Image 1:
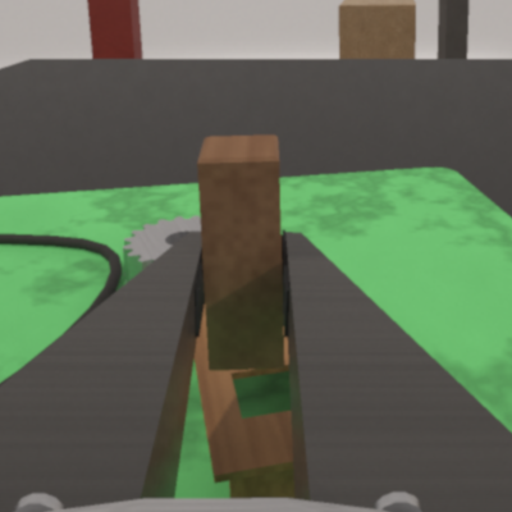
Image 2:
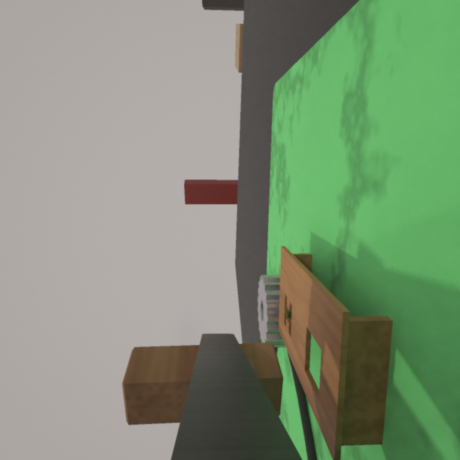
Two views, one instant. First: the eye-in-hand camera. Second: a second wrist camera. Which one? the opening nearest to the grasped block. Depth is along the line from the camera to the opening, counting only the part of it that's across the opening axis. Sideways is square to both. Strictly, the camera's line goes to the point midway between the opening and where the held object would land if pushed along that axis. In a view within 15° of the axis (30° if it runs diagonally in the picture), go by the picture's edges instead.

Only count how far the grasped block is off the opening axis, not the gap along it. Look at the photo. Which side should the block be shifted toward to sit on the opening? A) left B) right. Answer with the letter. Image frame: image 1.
B
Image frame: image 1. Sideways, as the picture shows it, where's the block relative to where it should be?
Too far left
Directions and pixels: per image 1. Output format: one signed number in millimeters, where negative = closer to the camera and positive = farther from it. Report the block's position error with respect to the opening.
-1.9
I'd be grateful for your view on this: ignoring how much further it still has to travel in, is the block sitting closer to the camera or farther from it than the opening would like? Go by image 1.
closer
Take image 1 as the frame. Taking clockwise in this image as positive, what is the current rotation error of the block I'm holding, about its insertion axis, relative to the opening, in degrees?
+10.9°
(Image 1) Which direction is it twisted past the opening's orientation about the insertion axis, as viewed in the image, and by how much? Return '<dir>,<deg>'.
clockwise,10.9
